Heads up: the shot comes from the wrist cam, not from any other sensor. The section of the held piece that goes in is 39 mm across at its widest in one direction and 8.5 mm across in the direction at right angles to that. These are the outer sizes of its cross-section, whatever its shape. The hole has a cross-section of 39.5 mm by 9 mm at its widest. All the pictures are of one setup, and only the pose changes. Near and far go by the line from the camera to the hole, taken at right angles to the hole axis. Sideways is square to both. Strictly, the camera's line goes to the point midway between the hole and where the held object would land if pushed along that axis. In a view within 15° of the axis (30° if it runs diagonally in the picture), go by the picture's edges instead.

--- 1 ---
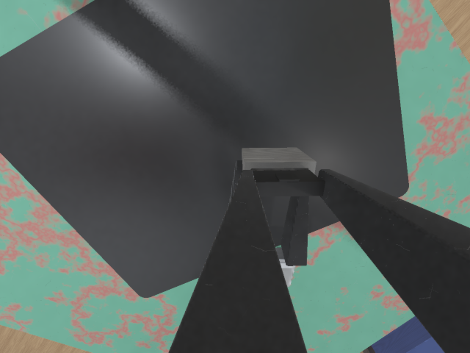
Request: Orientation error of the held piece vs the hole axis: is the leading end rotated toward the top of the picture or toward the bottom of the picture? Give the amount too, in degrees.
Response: Up, 0.2 degrees

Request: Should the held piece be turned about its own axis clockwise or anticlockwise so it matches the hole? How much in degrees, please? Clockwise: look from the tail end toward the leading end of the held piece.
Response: 0.0 degrees

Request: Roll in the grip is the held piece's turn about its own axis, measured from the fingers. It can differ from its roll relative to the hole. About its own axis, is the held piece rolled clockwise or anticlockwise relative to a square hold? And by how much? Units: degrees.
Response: 0.0 degrees

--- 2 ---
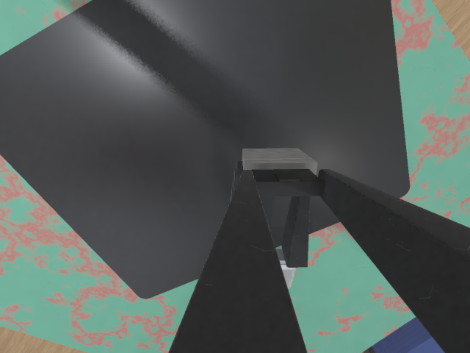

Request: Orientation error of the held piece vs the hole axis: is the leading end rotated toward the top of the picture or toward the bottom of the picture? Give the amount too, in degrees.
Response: 0.0 degrees

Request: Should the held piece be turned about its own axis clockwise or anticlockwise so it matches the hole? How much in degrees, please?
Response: 0.0 degrees

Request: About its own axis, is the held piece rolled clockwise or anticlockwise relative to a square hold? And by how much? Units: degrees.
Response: 0.0 degrees

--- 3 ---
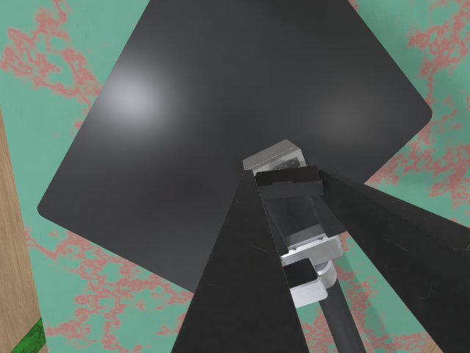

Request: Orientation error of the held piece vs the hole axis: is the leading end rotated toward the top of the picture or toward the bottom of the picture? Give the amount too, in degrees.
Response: Up, 7.8 degrees

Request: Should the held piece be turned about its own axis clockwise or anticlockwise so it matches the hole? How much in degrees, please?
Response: Anticlockwise, 12.6 degrees

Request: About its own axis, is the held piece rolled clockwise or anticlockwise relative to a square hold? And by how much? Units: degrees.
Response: Anticlockwise, 15.0 degrees

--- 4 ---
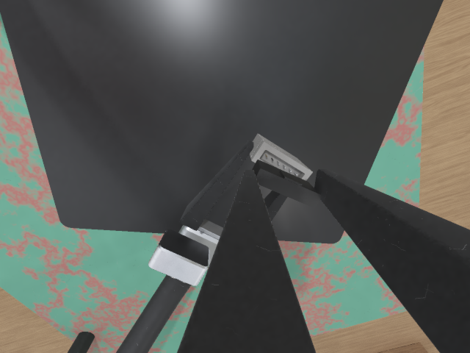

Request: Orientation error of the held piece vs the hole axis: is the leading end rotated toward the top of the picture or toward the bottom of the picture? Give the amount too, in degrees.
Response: 0.0 degrees

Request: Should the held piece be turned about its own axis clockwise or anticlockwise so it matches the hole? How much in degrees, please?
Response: Clockwise, 6.8 degrees

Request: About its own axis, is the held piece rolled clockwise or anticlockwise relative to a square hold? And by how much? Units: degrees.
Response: Clockwise, 24.8 degrees

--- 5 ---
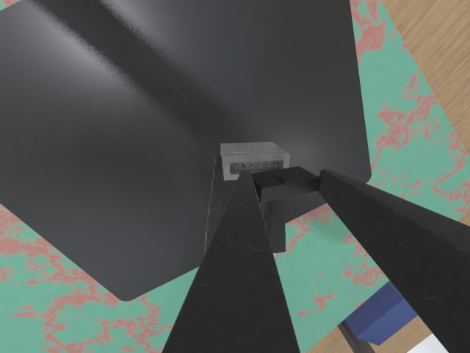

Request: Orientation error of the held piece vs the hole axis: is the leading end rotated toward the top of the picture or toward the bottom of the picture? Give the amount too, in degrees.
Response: Up, 2.5 degrees

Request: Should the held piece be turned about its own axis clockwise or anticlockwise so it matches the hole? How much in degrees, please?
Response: 0.0 degrees

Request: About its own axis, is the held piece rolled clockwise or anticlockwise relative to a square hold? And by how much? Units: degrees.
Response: Clockwise, 0.7 degrees

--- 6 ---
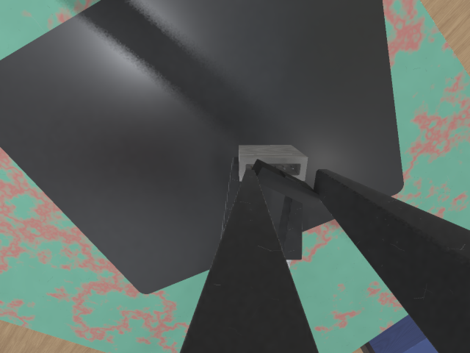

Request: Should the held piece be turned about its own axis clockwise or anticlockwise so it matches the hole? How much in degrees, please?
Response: Anticlockwise, 27.6 degrees

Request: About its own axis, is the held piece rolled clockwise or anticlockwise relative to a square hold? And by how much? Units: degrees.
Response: Clockwise, 27.6 degrees

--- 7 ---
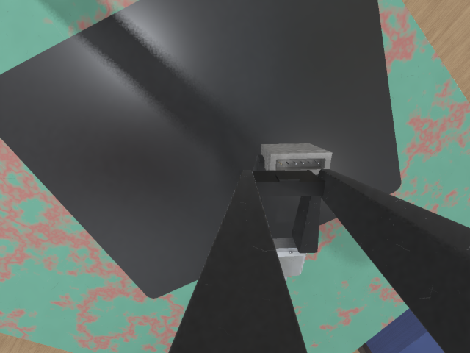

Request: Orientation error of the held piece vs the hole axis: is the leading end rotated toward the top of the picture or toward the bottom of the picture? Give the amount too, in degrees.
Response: Up, 1.8 degrees

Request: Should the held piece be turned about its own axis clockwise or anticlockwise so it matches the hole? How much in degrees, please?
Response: 0.0 degrees

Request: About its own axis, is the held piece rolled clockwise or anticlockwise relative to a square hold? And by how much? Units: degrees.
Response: 0.0 degrees
